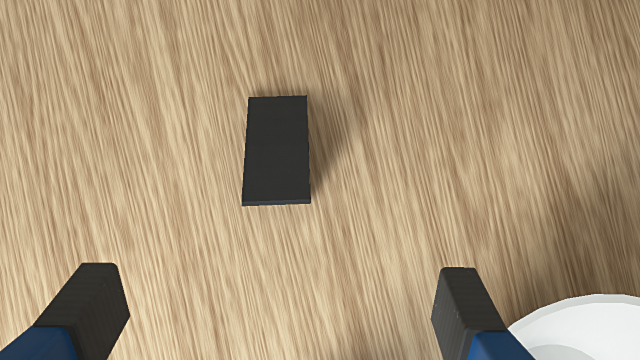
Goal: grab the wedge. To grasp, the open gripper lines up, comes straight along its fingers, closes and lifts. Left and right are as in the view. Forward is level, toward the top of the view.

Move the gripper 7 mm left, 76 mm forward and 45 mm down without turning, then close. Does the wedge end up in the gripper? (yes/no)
no
